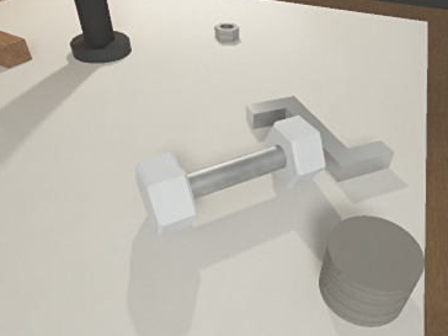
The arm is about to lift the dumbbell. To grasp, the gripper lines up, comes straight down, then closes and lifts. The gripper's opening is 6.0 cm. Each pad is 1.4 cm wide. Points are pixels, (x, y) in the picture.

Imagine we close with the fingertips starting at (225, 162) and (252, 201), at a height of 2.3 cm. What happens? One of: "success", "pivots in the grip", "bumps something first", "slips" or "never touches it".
success
